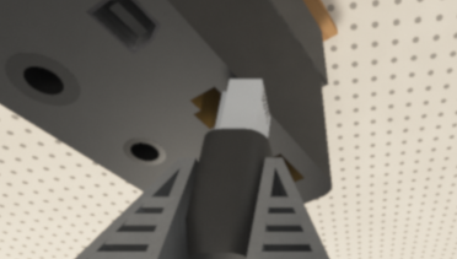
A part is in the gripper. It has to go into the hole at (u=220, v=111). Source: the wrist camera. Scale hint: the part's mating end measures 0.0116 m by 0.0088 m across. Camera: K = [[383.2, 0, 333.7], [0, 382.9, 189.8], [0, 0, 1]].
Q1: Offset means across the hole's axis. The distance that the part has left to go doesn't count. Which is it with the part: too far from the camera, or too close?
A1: Too close to the camera, 6.8 mm.
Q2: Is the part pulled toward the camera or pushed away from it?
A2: pulled
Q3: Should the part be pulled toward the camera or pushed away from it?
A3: pushed
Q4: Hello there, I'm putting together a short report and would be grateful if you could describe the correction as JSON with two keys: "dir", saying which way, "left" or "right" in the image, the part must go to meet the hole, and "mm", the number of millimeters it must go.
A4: {"dir": "left", "mm": 6.2}
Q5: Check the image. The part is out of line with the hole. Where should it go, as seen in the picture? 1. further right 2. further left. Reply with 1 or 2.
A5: 2
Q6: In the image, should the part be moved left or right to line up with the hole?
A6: Left
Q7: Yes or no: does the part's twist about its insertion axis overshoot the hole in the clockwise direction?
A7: Yes
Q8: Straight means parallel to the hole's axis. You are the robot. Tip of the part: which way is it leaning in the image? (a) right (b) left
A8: a
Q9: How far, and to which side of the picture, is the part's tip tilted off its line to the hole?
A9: 3° to the right
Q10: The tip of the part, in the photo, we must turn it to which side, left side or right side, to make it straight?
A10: left
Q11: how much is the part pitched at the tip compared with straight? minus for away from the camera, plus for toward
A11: +8°
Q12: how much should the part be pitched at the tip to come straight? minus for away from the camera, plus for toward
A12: -8°
